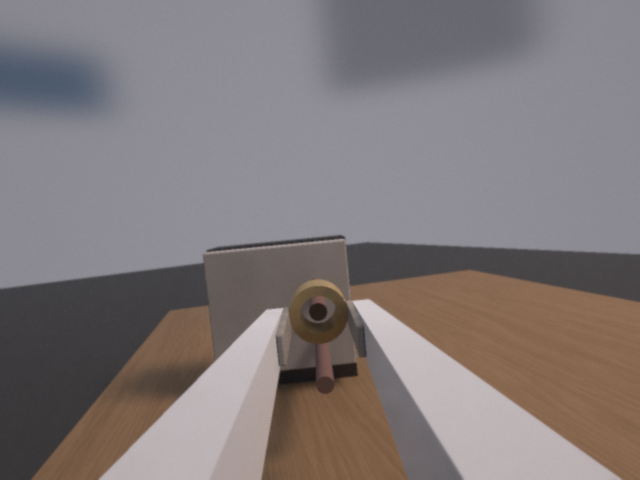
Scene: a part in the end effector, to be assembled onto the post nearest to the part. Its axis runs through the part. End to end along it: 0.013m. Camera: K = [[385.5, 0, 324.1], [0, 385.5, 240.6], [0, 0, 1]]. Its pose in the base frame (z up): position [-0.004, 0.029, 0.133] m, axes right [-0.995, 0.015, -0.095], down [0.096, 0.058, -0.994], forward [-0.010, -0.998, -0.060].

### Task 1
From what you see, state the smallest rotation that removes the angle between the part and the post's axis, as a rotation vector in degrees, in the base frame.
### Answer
[0, 0, 0]
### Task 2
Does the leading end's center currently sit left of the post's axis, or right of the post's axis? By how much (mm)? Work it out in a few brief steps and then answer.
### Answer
Leading end at (318, 305), post at (318, 312)
Gap along the axis ≈ 0.2 mm
Pushed straight on, it lands at (318, 305)
Its miss has a component of 0.2 px left
Scale that way ≈ 2.75 px/mm
Offset = 0.2 / 2.75 = 0.1 mm
Answer: Left, 0.1 mm
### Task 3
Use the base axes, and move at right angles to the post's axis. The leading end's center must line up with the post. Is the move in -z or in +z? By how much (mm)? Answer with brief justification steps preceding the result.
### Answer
Move right ≈ 0.1 mm, along [-1.00, -0.02, -0.10]
Move down in the image ≈ 2.3 mm, along [0.10, 0.00, -1.00]
z: 0.1 × -0.1 + 2.3 × -1.0 = -2.3 mm
Answer: -z, 2.3 mm
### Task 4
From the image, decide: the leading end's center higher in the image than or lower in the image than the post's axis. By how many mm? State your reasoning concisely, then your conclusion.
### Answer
Leading end at (318, 305), post at (318, 312)
Gap along the axis ≈ 0.2 mm
Pushed straight on, it lands at (318, 305)
Its miss has a component of 6.3 px up in the image
Scale that way ≈ 2.71 px/mm
Offset = 6.3 / 2.71 = 2.3 mm
Answer: Higher, 2.3 mm
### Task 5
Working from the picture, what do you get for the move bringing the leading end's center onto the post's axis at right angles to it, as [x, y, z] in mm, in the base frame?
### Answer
[0.2, 0.0, -2.3]
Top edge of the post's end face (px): (318, 302)
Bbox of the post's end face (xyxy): [309, 302, 327, 321]
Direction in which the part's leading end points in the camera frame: [-0.03, -0.06, 1.00]
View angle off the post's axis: 14°
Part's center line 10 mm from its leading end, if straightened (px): (318, 312)
